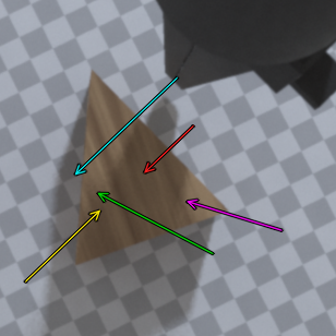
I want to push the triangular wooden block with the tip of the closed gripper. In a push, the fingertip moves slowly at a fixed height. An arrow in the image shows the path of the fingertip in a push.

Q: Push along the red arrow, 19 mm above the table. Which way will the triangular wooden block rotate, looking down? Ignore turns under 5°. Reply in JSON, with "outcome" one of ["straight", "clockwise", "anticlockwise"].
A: {"outcome": "straight"}
